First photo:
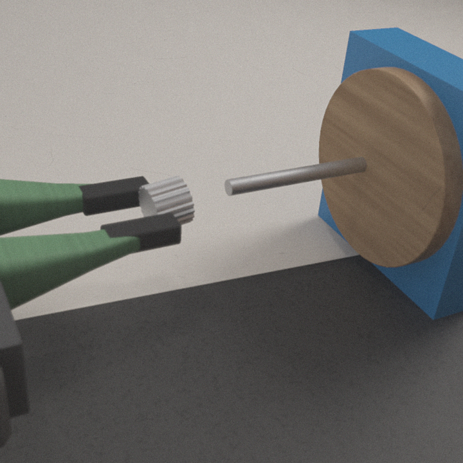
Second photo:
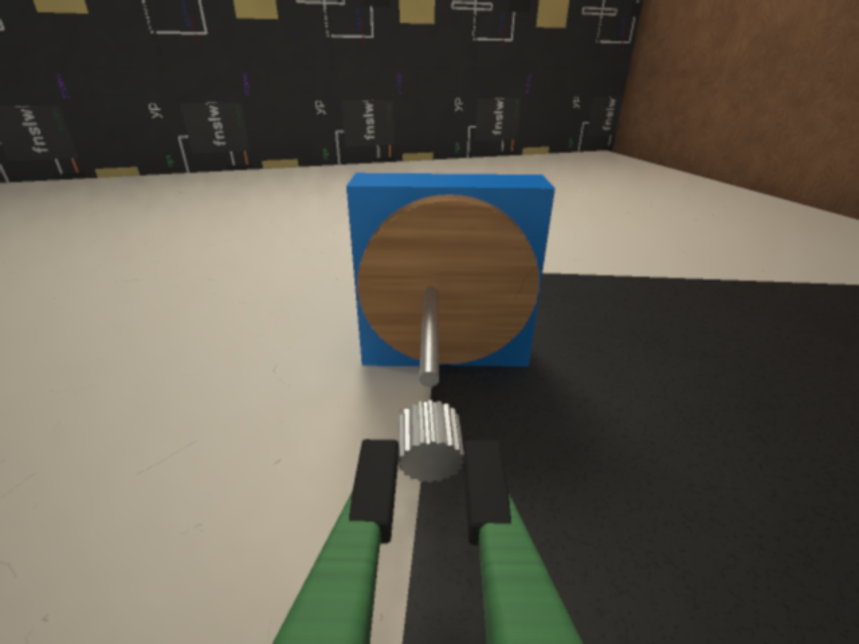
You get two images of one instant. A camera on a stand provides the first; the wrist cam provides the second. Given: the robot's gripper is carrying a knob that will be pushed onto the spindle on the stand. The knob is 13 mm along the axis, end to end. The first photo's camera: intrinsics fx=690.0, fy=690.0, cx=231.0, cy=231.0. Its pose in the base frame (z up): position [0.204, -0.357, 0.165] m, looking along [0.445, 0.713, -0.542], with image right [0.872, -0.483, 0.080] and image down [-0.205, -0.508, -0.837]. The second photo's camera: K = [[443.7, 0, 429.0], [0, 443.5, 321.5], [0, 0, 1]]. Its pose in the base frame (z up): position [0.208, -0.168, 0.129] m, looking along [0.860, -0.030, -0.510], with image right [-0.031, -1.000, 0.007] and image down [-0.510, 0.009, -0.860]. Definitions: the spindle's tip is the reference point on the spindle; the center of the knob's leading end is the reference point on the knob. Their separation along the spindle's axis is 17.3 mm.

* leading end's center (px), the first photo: [183, 198]
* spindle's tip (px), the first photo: [228, 187]
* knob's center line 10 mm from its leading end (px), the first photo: [157, 207]
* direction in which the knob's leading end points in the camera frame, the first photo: [0.86, -0.30, 0.41]
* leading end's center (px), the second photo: [428, 421]
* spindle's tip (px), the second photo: [429, 379]
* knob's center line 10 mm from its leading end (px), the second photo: [430, 451]
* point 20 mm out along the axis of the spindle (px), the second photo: [428, 425]
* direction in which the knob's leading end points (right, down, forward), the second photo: [-0.06, -0.60, 0.80]
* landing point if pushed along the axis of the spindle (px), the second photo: [429, 382]
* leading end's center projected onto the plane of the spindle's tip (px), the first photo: [228, 191]
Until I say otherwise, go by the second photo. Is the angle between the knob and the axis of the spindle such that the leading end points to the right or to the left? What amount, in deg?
left, 4 deg
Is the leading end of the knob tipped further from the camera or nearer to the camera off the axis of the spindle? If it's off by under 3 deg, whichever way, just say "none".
nearer
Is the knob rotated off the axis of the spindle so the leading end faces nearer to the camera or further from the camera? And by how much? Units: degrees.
nearer, 6 deg
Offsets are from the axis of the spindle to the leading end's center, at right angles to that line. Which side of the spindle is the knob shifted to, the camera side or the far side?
The far side, 1.3 mm.
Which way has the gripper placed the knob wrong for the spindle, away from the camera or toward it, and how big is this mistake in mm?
Away from the camera, 1.3 mm.
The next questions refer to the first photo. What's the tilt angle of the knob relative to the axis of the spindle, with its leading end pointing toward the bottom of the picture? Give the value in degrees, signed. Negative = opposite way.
-7
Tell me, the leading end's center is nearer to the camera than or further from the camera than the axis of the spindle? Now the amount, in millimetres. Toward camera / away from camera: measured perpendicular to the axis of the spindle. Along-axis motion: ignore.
further, 0.6 mm
